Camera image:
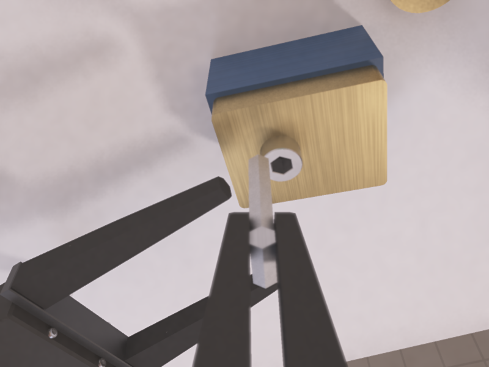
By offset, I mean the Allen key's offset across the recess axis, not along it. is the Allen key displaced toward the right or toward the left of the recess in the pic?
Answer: toward the left

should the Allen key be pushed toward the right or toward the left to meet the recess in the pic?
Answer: toward the right

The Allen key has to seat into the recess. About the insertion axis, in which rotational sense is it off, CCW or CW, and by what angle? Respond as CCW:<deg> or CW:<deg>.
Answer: CW:8

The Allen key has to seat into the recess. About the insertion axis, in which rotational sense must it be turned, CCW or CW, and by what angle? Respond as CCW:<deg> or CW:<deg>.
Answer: CCW:8

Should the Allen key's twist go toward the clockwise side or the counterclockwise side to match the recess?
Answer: counterclockwise

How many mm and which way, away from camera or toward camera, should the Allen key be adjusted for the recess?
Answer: 8.7 mm away from the camera.

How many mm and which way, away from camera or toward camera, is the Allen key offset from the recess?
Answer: 8.7 mm toward the camera.

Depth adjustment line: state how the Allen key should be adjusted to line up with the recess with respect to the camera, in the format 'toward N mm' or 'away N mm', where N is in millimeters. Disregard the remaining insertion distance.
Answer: away 8.7 mm
